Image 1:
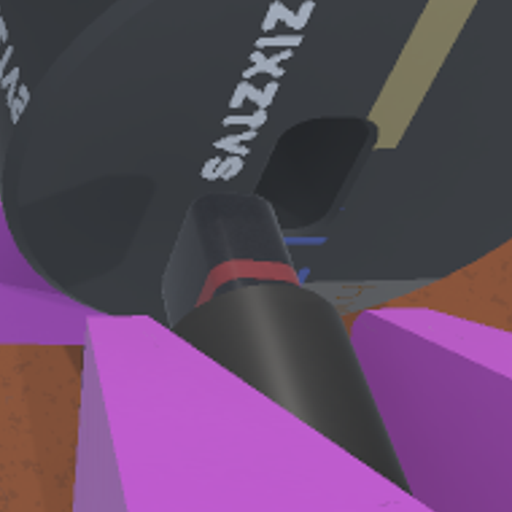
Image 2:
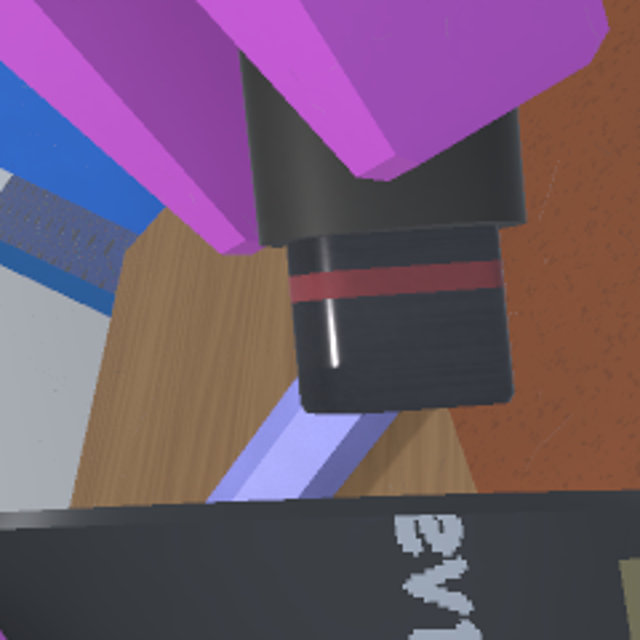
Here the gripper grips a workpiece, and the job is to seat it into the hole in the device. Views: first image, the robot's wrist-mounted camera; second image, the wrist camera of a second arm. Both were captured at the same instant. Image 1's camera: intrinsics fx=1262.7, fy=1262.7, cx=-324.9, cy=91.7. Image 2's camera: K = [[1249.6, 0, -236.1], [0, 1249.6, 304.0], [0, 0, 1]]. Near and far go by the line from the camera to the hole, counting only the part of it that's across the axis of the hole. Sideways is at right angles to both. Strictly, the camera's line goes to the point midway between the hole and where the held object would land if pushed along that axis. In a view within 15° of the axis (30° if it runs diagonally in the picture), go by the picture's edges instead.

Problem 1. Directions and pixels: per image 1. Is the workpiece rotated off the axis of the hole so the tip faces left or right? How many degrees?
right, 5 degrees
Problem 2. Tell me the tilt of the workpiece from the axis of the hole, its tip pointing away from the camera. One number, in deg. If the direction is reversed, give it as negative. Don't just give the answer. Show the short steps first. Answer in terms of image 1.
If it were straight, the workpiece would be seen about 55° from end-on
It's seen about 48° from end-on
Its back end leans 55 - 48 = 7° closer to the camera, so its tip points farther from the camera
Answer: 7
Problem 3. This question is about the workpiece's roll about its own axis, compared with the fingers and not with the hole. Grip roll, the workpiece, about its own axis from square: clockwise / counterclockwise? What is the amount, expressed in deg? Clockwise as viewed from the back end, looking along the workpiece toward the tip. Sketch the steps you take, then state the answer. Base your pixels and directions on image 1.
Across its tip, its midline runs from (175,242) to (251,248)
Square in the fingers, that would run from (175,242) to (251,248)
So it's rolled about 0°
Answer: 0 degrees
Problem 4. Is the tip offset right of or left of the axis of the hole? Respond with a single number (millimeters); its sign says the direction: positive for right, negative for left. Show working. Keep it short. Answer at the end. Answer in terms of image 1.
Tip at (213,245), hole at (306,180)
Gap along the axis ≈ 6.8 mm
Pushed straight in, it lands at (188,190)
Its miss has a component of 110.5 px left
Scale that way ≈ 11.41 px/mm
Offset = 110.5 / 11.41 = 9.7 mm
Answer: -9.7
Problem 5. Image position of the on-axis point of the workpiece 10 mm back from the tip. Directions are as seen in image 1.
(239,333)
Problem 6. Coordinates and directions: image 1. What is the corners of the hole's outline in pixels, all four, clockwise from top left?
(290,123), (381,120), (321,232), (238,235)
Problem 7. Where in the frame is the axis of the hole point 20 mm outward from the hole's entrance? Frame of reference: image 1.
(404,358)
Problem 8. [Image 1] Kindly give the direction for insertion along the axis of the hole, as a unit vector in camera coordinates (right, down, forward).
[-0.03, -0.68, 0.73]
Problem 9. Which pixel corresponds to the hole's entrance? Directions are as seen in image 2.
(330,506)
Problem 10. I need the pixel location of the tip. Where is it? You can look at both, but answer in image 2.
(405,407)
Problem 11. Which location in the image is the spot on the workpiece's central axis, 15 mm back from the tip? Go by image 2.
(386,204)
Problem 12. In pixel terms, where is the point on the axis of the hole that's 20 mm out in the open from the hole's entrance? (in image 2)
(303,265)
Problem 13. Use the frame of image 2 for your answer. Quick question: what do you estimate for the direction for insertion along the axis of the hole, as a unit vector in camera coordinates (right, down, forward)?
[0.03, 0.98, -0.19]
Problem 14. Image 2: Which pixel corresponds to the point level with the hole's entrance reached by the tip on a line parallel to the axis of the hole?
(417,501)
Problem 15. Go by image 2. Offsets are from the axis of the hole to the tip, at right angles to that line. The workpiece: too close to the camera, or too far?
Too close
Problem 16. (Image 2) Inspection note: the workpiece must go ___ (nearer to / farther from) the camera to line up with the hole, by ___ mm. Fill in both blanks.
Farther from, 9.1 mm
